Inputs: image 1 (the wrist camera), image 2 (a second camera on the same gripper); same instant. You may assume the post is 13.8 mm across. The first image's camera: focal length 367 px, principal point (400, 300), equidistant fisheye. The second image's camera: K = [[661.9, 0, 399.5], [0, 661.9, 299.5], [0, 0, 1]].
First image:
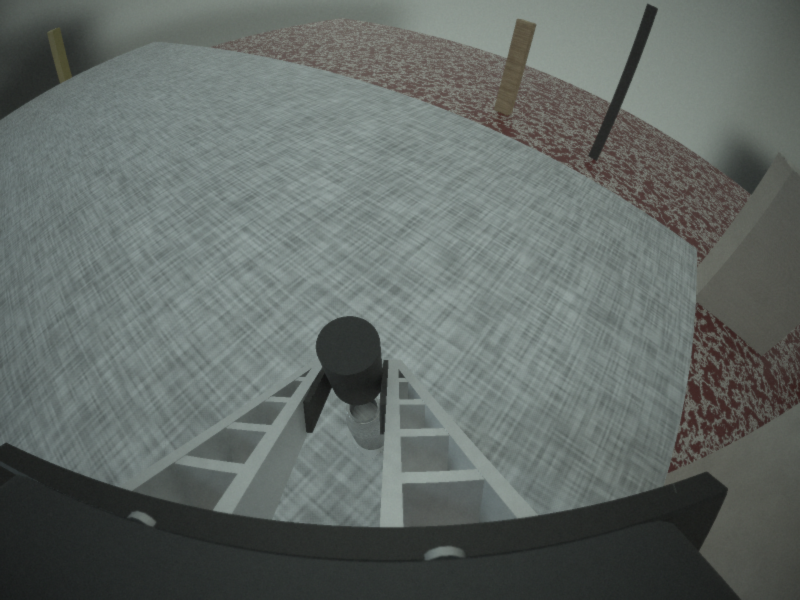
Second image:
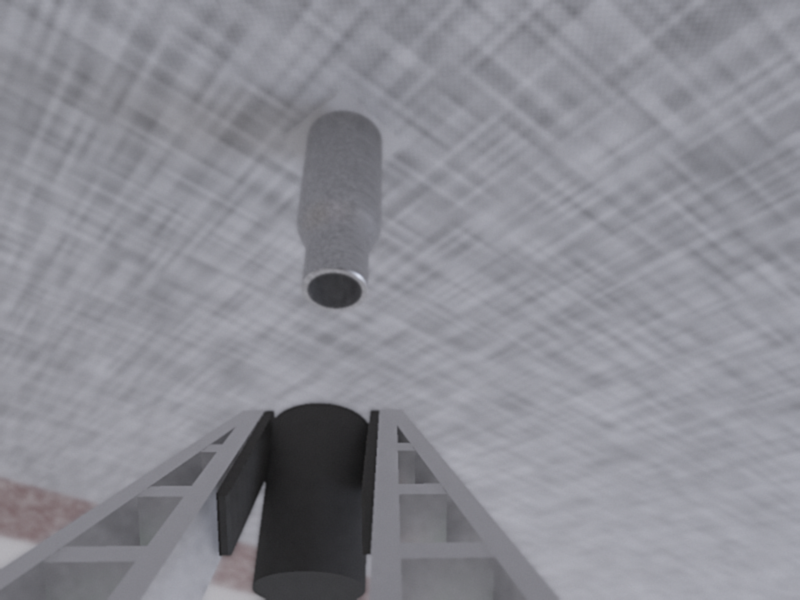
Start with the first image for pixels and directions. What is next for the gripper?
Shift the gripped part 0.7 mm to the left. Then slide it straight on.

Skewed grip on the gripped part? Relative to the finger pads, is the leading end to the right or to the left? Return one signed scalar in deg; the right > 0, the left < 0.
0
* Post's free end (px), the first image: (363, 407)
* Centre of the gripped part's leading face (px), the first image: (357, 380)
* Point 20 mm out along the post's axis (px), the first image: (358, 391)
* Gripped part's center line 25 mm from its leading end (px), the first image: (348, 348)
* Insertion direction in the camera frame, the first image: [-0.01, 0.54, 0.84]
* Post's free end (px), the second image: (334, 291)
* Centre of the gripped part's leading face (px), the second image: (321, 426)
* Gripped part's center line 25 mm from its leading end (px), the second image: (310, 574)
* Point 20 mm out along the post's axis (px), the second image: (329, 372)
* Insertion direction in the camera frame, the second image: [-0.01, -0.76, 0.65]
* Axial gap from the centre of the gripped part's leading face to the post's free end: 31.4 mm
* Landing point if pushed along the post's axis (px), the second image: (331, 291)
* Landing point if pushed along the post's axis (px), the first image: (365, 407)

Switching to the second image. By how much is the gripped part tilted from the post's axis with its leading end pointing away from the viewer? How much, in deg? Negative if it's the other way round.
0
